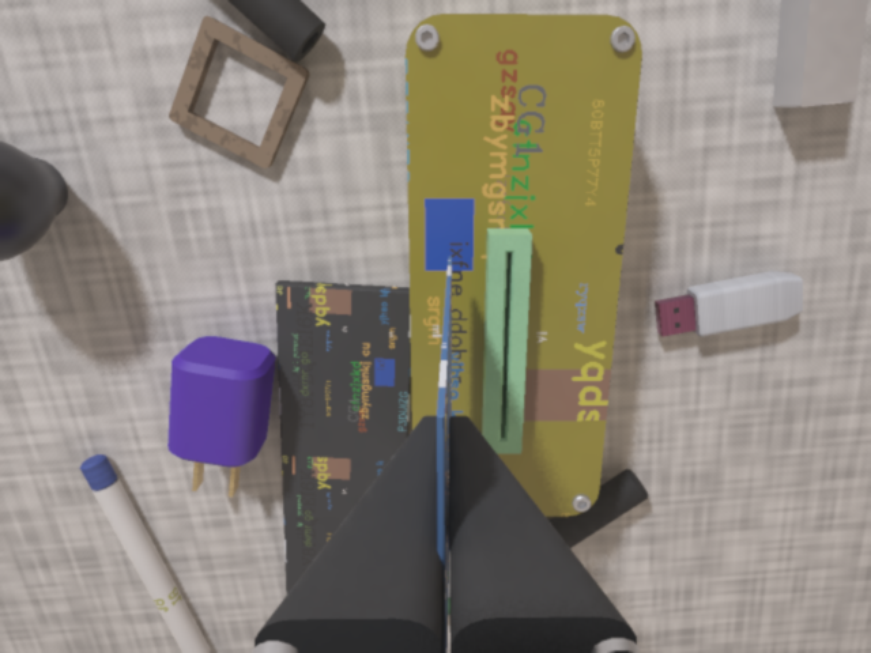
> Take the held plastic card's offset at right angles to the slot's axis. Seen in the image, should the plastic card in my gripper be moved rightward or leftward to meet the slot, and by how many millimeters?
Rightward, 15.2 mm
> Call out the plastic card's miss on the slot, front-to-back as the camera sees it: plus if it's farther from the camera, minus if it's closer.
-2.2 mm
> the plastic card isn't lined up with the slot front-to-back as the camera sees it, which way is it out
forward, toward the camera
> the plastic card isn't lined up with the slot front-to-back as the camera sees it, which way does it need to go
back, away from the camera
